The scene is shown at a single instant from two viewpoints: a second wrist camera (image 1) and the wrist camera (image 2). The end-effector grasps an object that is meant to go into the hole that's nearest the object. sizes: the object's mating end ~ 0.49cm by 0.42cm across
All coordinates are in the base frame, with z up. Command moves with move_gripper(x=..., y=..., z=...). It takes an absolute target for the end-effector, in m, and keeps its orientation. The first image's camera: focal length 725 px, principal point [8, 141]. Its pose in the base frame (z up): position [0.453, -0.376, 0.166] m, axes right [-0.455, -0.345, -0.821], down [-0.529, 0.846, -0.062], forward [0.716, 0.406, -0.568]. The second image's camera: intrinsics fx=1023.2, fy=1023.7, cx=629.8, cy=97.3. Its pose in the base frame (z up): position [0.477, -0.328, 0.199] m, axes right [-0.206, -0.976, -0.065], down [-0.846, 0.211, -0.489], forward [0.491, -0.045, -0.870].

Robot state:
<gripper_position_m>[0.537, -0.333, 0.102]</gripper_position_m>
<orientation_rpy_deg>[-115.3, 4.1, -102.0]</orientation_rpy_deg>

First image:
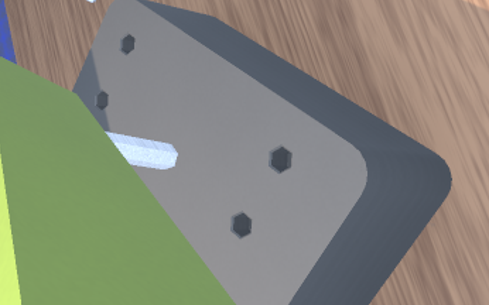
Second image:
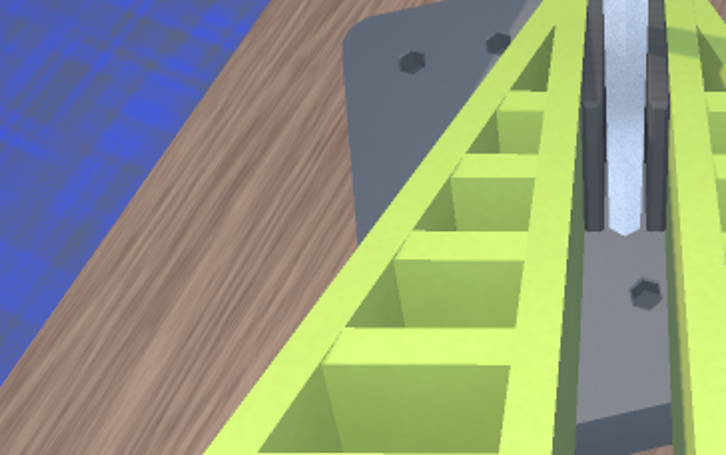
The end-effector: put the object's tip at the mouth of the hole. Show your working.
Now at [0.537, -0.333, 0.102]
Move by [0.000, -0.001, -0.033]
x: 0.537 + 0.000 = 0.537
y: -0.333 - 0.001 = -0.334
z: 0.102 - 0.033 = 0.069
=> move_gripper(x=0.537, y=-0.334, z=0.069)
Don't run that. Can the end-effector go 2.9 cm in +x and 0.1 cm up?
move_gripper(x=0.566, y=-0.333, z=0.103)
